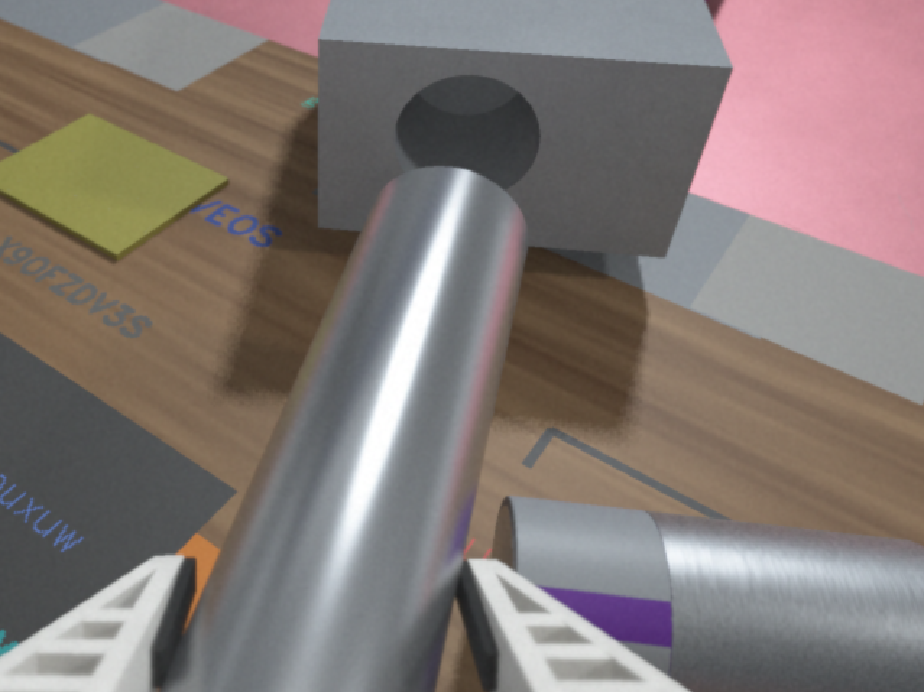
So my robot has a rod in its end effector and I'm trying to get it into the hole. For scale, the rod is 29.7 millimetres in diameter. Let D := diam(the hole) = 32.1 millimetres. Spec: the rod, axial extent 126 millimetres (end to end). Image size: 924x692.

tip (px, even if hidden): [448, 228]
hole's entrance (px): [466, 141]
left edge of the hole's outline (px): [393, 140]
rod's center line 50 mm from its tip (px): [383, 430]
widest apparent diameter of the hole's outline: 146 px
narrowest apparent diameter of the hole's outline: 125 px
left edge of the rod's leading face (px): [382, 220]
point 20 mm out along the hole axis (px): [464, 193]
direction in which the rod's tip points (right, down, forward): [0.29, -0.66, 0.70]
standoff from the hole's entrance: 37.5 mm
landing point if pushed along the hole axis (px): [454, 123]
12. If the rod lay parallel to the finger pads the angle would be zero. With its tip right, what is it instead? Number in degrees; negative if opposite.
16
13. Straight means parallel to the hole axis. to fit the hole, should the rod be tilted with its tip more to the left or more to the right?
left
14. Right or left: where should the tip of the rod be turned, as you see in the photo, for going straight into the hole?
left
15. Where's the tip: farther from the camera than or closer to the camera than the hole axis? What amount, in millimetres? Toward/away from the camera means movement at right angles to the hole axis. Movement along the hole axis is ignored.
closer, 4.5 mm
